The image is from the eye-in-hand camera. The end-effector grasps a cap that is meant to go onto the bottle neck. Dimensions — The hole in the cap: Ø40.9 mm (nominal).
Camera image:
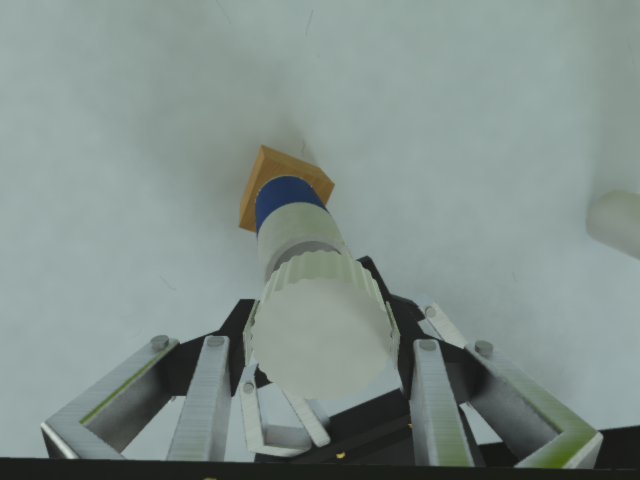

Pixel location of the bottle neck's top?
(310,276)

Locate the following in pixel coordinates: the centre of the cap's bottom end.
(321,306)

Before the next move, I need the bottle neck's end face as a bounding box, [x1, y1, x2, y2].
[265, 234, 353, 313]

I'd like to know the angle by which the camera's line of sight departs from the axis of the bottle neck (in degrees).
29.6

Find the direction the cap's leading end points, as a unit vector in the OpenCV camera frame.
[0.01, -0.31, 0.95]

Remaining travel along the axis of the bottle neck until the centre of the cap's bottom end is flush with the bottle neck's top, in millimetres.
21.3 mm

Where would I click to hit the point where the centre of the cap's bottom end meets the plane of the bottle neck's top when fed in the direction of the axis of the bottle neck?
(312,279)

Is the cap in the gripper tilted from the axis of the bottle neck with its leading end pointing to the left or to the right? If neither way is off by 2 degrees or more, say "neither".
right

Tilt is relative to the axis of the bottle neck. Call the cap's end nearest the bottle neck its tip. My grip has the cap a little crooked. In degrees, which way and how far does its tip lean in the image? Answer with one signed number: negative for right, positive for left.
-9.4°

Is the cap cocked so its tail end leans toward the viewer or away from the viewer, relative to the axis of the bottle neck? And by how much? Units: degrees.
7.6 degrees toward

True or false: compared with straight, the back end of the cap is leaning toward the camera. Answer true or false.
true

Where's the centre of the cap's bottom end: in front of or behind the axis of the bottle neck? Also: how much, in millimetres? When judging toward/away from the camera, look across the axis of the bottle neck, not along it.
1.6 mm behind
